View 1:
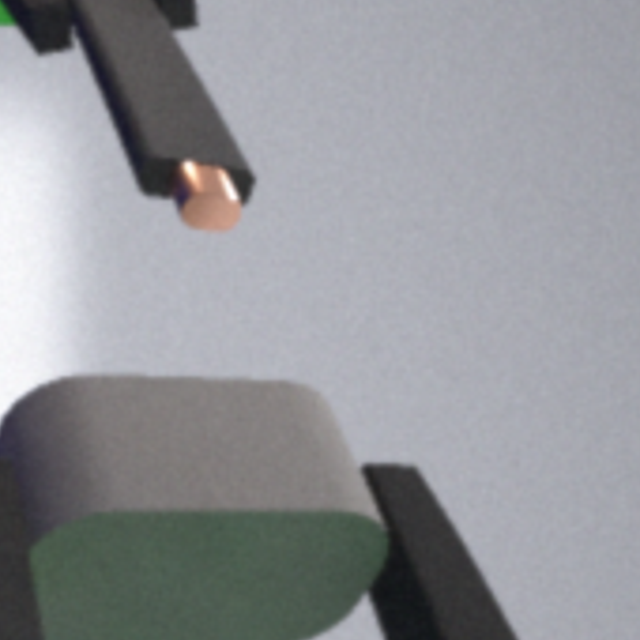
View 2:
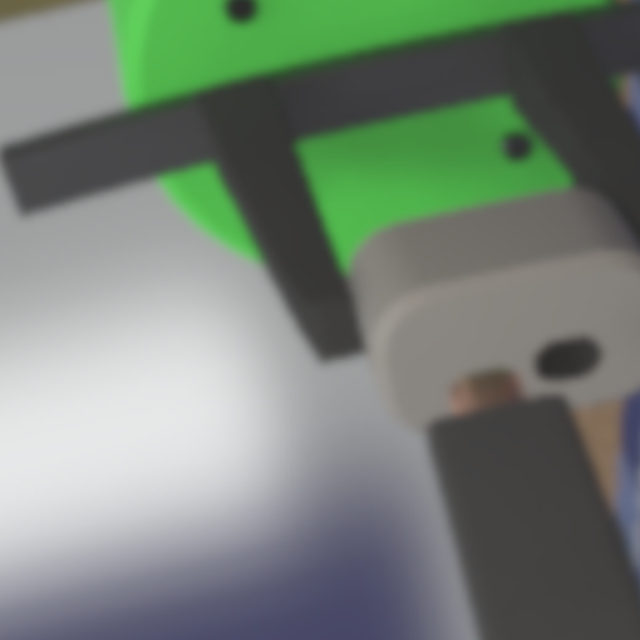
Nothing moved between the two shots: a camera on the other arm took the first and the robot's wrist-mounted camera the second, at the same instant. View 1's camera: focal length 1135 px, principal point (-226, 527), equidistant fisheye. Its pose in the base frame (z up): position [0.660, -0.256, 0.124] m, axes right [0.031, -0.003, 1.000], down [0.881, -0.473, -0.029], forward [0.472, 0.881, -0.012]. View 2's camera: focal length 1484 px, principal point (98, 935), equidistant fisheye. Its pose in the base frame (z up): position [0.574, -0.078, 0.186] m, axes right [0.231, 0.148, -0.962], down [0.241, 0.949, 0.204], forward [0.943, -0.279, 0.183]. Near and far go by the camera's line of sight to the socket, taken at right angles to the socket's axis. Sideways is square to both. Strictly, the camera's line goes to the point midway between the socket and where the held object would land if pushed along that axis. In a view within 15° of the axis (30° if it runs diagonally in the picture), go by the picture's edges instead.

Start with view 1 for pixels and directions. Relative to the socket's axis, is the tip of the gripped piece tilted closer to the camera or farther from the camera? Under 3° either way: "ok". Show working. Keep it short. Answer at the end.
Tip at (211, 213)
50 mm back along its center line: (114, 14)
If it were straight, that would be at (97, 8)
The difference has a component of 10.8 px farther from the camera
At about 6.6 px/mm, that's 10.8 / 6.6 = 1.6 mm
Its back end leans asin(1.6 / 50) = 2° that way, so its tip points closer to the camera
So: ok
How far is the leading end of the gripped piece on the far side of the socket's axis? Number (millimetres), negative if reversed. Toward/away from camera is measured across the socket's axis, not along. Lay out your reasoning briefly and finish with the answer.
View 1: tip at (211, 213), socket at (113, 461)
View 2: tip at (485, 389), socket at (568, 359)
Let g be the gap along the axis, d the offset away from view 1's camera, and s the offset to the right in view 1
s ≈ 17.3 mm
In view 1 it looks 20.7 mm out along the axis: 0.75 g - 0.66 d + 0.07 s = 20.7
In view 2 it looks -0.8 mm out along the axis: 0.59 g + 0.55 d - 0.6 s = -0.8
Solving: g = 21.3 mm, d = -5.4 mm
So: -5.4
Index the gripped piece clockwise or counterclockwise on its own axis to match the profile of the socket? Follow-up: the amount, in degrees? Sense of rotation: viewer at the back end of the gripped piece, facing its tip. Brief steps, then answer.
Across its tip, its midline runs from (181, 209) to (241, 217)
Matched to the socket, that would run from (180, 210) to (241, 216)
So it's rolled about 2° counterclockwise
So: 2° clockwise
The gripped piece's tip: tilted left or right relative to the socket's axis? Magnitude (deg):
2° left
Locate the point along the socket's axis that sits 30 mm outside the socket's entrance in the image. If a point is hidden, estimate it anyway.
(54, 263)
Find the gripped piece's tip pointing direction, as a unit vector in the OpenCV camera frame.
[-0.05, 0.75, -0.66]
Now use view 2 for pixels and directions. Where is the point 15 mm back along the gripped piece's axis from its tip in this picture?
(521, 495)
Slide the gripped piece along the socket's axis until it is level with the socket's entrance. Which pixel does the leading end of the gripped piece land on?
(433, 274)
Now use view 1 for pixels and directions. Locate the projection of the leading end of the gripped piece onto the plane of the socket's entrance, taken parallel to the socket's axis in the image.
(280, 354)
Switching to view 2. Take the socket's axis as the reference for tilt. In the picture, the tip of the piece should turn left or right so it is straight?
left
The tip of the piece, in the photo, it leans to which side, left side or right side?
right
